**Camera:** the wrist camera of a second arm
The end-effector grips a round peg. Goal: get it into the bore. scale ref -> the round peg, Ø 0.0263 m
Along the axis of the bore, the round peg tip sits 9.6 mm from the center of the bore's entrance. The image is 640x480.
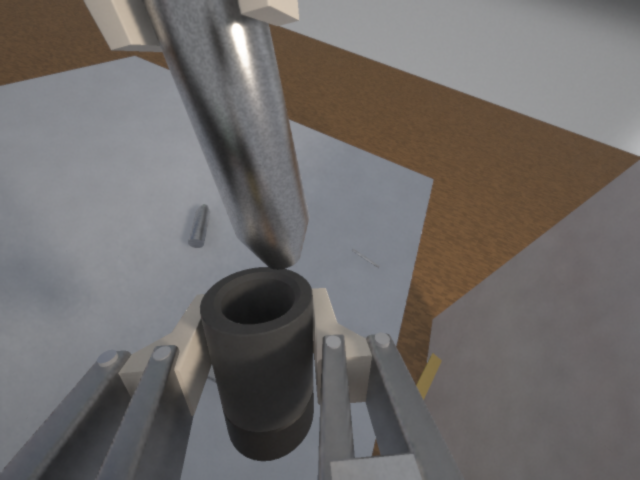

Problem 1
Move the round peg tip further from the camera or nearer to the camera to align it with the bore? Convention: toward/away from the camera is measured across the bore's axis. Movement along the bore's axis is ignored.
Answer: Nearer

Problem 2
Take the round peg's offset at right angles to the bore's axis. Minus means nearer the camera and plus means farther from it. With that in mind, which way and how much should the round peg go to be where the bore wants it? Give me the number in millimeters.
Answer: -7.8 mm

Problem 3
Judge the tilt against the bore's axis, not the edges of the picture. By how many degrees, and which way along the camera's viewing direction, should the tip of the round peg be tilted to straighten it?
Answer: 5.9° toward the camera

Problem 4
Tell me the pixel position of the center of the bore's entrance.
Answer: (258, 294)

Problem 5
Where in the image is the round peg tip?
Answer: (283, 258)

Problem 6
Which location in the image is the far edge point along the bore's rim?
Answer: (258, 274)

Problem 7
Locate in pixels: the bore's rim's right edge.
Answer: (294, 289)

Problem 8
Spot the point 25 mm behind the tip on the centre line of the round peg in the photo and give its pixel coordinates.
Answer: (265, 198)

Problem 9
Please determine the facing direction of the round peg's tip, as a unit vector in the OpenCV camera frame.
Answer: [0.17, 0.83, 0.53]

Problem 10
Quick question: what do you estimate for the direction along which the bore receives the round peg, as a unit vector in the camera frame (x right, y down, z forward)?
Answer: [0.00, 0.91, 0.41]

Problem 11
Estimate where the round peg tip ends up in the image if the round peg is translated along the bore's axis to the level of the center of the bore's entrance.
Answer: (284, 279)

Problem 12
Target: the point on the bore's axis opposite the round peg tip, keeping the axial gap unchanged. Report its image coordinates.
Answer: (255, 271)
